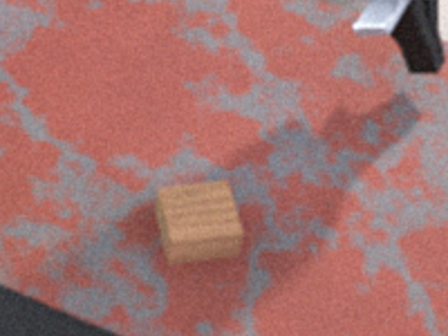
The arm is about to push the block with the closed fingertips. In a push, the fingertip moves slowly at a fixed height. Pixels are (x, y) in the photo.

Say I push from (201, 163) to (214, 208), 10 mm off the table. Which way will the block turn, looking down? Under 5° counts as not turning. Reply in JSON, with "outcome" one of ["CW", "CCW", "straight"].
{"outcome": "CW"}
